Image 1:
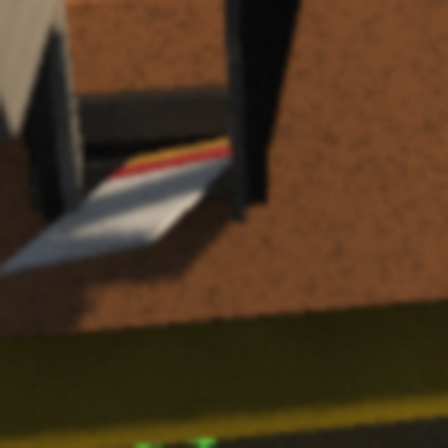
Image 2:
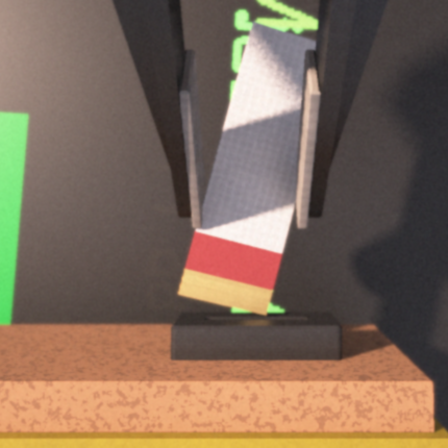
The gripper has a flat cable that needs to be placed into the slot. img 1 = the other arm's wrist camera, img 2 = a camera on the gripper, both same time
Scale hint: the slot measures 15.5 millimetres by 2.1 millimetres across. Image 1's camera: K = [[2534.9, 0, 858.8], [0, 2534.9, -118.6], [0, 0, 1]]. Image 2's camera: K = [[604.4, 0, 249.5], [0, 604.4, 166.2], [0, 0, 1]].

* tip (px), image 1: (198, 148)
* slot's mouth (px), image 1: (149, 150)
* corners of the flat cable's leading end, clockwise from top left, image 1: (134, 158), (261, 132), (262, 139), (136, 165)
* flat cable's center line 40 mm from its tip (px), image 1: (87, 244)
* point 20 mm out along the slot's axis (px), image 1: (146, 188)
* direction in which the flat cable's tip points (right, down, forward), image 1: [0.00, -0.12, 0.99]
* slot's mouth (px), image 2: (256, 318)
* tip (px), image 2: (222, 304)
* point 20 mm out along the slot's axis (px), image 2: (255, 190)
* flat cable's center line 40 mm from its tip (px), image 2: (287, 61)
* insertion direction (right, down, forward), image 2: [0.00, 1.00, -0.06]
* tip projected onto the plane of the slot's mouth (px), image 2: (222, 318)
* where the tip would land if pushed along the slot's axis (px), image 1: (198, 144)
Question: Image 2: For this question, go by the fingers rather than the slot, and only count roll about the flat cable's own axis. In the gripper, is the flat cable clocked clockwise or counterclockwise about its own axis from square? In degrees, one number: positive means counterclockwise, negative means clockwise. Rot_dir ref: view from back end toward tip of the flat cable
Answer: 11
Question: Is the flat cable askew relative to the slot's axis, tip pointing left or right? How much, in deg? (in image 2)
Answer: left, 15°
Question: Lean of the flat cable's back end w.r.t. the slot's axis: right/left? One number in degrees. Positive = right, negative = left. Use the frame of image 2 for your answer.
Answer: 15
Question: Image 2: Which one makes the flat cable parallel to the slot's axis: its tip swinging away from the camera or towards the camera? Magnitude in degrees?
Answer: away, 1°
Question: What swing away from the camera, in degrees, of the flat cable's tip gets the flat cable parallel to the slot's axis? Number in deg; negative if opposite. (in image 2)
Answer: 1
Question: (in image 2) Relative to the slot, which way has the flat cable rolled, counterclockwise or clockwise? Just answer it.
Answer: counterclockwise
